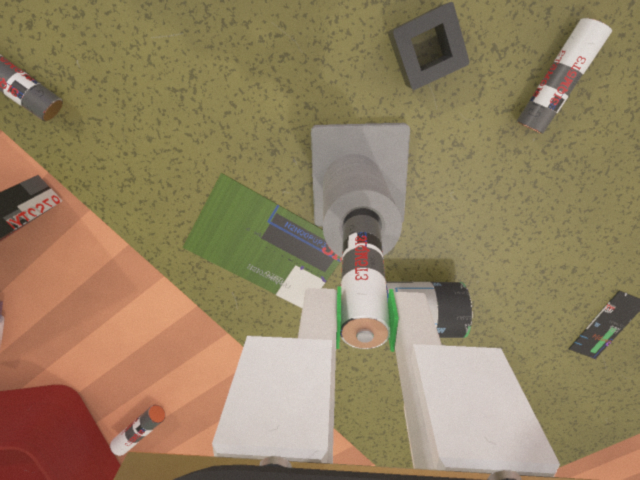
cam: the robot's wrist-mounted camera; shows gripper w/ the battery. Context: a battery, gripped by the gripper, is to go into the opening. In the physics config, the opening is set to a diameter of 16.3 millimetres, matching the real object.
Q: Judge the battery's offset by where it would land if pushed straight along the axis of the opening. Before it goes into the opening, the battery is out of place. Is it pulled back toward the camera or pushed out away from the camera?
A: Pulled back
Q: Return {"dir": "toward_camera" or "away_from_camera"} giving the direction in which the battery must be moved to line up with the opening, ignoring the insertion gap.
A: {"dir": "away_from_camera"}
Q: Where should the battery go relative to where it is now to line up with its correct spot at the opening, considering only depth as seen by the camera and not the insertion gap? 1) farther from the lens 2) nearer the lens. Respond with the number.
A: 1
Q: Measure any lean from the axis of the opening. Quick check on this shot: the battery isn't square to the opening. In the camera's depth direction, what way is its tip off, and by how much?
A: Toward the camera, 10°
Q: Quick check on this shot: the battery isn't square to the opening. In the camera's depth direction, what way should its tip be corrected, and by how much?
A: Away from the camera, 10°
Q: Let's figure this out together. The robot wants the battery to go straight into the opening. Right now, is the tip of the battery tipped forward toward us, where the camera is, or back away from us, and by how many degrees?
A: Forward toward us, 10 degrees.
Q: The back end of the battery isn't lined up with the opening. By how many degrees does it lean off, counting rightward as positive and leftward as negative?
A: -6°
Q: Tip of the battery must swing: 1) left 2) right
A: 1
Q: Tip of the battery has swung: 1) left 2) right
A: 2
